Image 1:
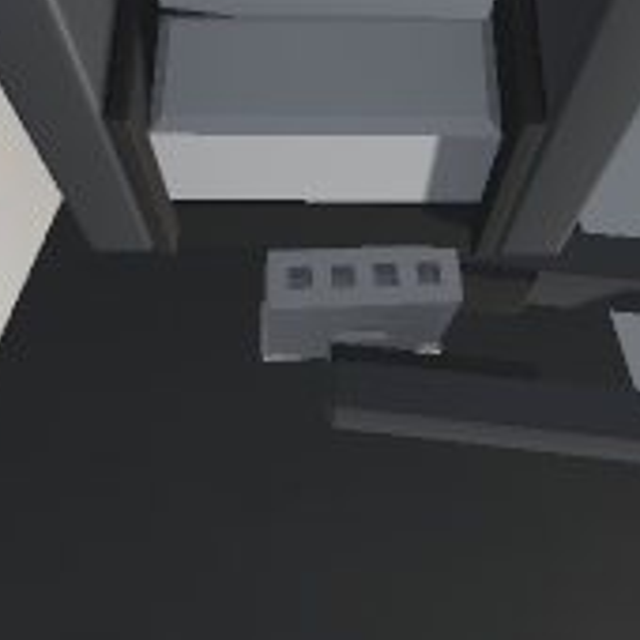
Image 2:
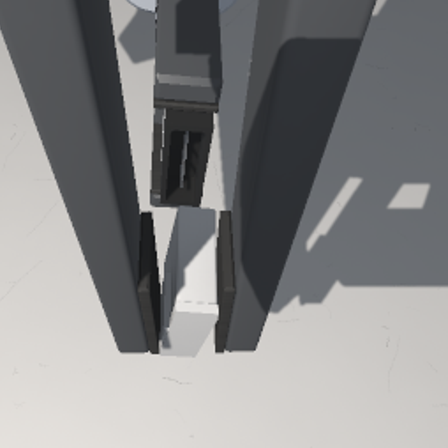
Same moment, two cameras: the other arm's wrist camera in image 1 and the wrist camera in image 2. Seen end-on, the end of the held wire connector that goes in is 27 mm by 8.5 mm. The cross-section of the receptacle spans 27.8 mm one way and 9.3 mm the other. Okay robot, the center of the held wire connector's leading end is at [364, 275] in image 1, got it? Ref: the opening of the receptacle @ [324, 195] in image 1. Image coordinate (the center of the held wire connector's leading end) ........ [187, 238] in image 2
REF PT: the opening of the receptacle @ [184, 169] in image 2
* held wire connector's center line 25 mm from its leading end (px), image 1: [350, 328]
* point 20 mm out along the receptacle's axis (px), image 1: [323, 258]
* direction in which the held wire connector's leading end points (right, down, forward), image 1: [0.04, -0.45, -0.89]
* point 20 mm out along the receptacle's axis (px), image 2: [184, 227]
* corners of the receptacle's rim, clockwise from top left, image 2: [170, 129], [206, 132], [195, 202], [165, 200]
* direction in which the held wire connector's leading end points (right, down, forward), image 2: [0.01, -0.92, 0.40]
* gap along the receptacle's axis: 27.5 mm
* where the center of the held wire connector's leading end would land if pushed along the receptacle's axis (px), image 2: [187, 155]
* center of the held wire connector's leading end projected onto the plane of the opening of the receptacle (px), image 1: [373, 192]
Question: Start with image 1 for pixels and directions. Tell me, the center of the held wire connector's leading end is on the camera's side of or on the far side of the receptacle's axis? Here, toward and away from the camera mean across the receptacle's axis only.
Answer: far side
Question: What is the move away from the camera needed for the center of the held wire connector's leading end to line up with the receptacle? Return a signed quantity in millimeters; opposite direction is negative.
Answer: -0.7
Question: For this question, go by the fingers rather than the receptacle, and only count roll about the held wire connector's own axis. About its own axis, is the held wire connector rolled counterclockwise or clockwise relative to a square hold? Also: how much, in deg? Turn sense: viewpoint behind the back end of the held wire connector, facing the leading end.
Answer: clockwise, 10°
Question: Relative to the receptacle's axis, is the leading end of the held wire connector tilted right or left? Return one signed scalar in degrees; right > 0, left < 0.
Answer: 3
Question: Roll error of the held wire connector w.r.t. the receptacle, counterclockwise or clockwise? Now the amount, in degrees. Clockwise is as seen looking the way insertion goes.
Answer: clockwise, 4°
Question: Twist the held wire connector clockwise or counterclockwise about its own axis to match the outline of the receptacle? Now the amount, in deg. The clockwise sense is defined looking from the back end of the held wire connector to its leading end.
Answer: counterclockwise, 4°
